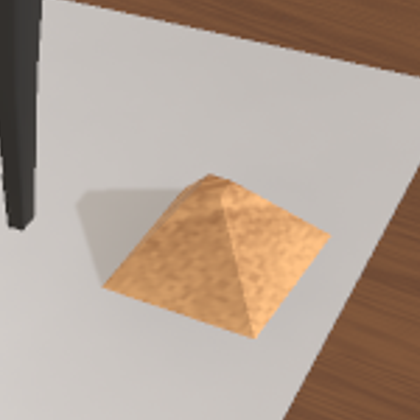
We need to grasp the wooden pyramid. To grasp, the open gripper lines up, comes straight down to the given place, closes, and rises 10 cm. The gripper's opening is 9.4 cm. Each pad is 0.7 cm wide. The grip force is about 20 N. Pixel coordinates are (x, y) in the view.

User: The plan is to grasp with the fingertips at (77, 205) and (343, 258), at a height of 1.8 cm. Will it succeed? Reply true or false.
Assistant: false
